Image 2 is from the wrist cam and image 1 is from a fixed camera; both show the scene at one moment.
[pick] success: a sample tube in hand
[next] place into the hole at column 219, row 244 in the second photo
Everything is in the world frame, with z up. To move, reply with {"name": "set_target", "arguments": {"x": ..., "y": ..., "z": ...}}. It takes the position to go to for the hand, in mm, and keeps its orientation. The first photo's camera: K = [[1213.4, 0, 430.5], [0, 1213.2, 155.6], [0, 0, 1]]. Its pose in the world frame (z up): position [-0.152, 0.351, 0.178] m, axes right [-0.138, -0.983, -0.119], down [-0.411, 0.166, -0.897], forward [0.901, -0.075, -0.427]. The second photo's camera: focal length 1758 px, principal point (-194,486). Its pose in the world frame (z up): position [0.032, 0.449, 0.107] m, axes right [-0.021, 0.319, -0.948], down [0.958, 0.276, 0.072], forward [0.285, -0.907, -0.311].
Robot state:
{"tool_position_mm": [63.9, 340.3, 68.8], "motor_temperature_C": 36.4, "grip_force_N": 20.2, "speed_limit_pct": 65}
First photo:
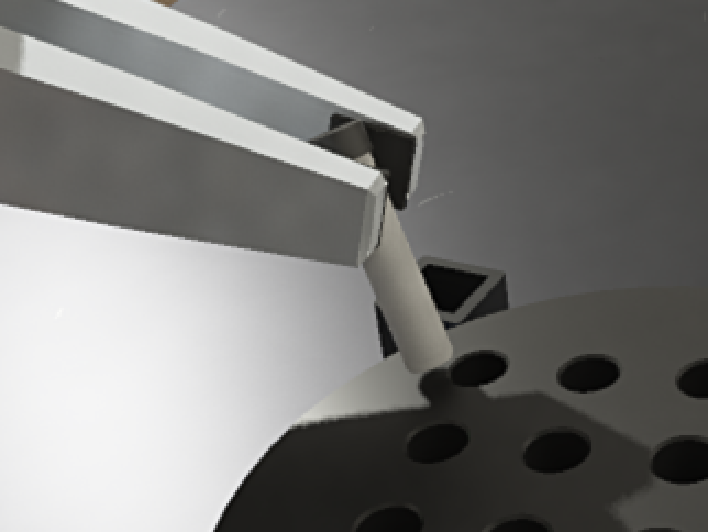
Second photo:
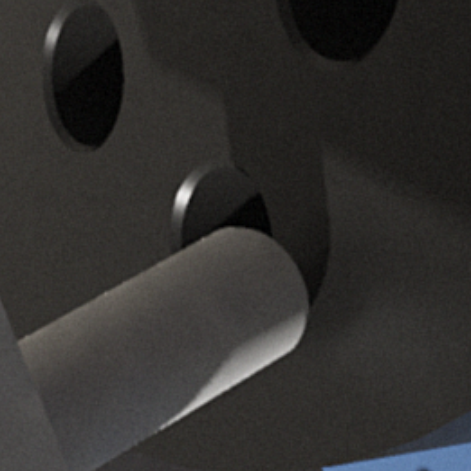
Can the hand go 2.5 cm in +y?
{"name": "set_target", "arguments": {"x": 63.9, "y": 365.3, "z": 68.8}}
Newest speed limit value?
65%
